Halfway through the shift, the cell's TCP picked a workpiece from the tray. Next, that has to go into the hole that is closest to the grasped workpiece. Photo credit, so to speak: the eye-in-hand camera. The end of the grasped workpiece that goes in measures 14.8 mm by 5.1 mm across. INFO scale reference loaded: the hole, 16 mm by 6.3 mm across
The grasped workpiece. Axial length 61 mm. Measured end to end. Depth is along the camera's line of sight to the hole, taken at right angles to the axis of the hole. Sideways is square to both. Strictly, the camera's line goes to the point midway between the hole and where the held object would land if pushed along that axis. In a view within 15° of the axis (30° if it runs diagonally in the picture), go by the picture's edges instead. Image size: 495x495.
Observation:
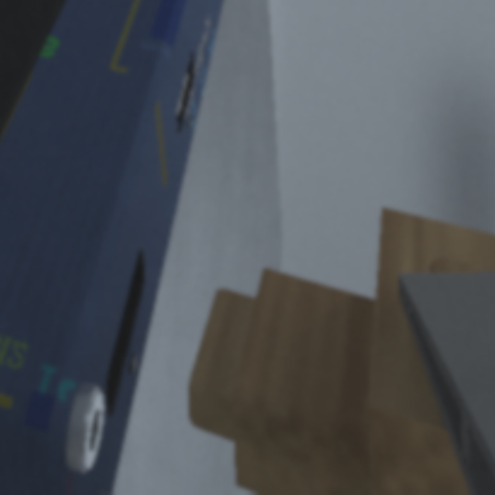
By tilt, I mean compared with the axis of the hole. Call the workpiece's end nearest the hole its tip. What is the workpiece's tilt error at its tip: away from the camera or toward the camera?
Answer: The tip is off by 3° away from the camera.

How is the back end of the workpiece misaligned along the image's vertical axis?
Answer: Tilted down

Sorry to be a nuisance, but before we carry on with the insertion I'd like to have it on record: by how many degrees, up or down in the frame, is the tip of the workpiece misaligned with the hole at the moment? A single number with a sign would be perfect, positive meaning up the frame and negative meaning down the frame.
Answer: +2°
